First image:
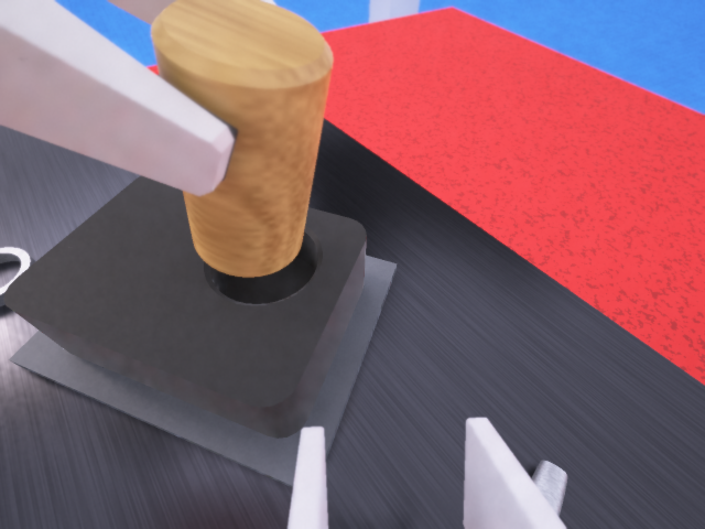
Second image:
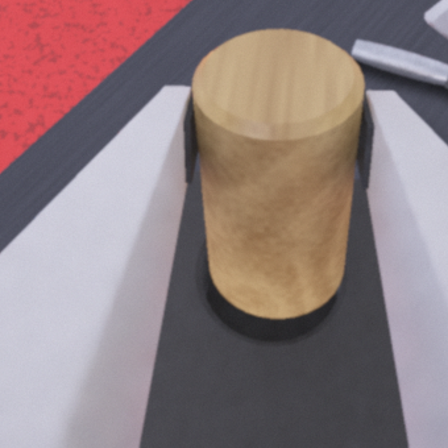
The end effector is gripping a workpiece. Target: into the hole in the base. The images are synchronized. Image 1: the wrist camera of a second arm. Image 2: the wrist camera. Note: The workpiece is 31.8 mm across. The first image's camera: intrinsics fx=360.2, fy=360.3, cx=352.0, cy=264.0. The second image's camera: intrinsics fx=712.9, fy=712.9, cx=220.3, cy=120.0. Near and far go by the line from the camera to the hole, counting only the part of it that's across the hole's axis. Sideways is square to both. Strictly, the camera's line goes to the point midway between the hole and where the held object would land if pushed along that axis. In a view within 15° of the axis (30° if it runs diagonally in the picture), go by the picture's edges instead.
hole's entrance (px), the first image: [264, 256]
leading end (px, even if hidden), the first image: [249, 237]
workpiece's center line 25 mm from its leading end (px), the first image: [249, 173]
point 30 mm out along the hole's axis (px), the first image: [243, 181]
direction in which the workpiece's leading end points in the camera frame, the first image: [-0.22, 0.58, 0.78]
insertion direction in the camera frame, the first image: [-0.01, 0.63, 0.77]
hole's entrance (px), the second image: [270, 270]
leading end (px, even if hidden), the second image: [276, 264]
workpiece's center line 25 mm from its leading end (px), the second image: [276, 194]
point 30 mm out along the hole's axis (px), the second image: [272, 214]
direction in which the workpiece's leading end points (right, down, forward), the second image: [0.05, 0.74, 0.67]
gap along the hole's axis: 9.3 mm
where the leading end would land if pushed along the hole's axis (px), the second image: [275, 280]
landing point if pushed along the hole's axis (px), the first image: [255, 257]
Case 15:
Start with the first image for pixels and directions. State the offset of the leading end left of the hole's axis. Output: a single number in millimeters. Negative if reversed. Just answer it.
2.7
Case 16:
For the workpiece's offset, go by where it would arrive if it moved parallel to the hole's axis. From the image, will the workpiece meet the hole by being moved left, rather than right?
No
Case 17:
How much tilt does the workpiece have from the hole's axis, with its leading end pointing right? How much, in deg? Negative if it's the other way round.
-10
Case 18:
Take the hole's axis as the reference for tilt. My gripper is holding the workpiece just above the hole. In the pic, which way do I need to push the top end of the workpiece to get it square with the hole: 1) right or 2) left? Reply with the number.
2
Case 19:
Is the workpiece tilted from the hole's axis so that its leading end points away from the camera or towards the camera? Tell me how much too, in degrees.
7° away
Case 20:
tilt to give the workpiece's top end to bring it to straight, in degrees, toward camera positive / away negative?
-7°
